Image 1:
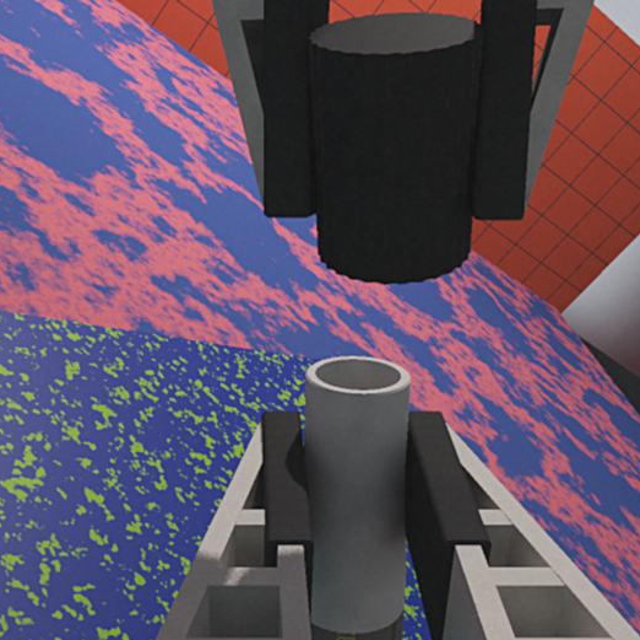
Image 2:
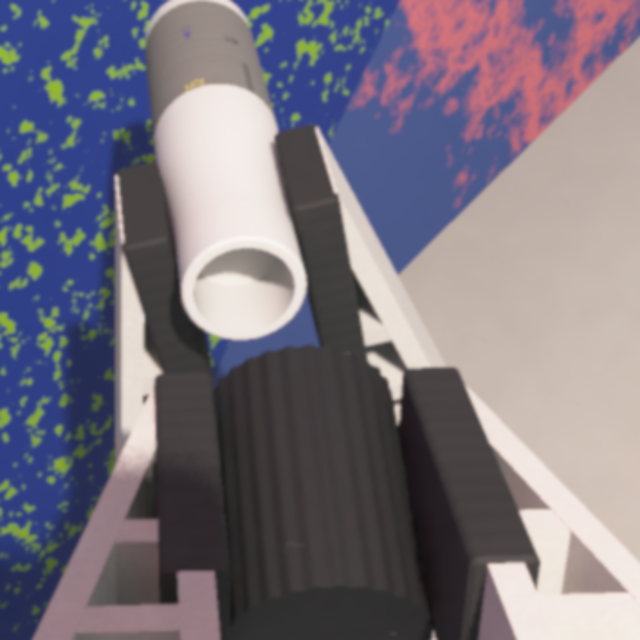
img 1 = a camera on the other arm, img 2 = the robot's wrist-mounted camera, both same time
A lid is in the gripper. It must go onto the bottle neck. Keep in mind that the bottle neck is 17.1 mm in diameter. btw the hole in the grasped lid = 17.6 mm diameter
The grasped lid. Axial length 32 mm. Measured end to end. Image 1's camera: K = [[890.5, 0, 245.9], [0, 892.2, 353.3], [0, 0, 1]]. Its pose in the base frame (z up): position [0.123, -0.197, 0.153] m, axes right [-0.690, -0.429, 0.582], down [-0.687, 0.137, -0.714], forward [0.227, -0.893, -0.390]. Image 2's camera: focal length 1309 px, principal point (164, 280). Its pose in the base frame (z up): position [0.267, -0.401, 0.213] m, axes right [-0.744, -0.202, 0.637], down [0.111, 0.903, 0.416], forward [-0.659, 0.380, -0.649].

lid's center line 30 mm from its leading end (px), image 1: (394, 45)

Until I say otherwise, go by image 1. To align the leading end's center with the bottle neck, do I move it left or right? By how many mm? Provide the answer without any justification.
left, 4.4 mm

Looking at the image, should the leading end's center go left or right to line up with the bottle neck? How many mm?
left, 4.4 mm
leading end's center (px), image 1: (393, 249)
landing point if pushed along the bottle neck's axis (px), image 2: (277, 304)
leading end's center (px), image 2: (299, 404)

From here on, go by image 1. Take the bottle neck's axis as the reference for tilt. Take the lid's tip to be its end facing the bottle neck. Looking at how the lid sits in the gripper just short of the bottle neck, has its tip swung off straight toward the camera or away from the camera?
Its tip has swung 13° away from the camera.

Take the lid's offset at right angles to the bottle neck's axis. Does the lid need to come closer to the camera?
No.

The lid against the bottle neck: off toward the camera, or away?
toward the camera
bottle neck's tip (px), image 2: (244, 290)
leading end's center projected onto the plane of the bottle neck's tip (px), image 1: (385, 381)
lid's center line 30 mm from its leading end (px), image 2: (325, 624)
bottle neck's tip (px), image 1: (358, 373)

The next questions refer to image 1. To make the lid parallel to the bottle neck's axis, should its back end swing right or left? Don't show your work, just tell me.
right
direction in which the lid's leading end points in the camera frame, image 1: [0.08, 0.84, 0.53]
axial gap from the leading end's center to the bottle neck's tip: 21.7 mm
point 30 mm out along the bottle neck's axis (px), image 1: (366, 189)

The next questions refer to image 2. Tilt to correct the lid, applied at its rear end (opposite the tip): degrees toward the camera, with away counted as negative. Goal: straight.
12°
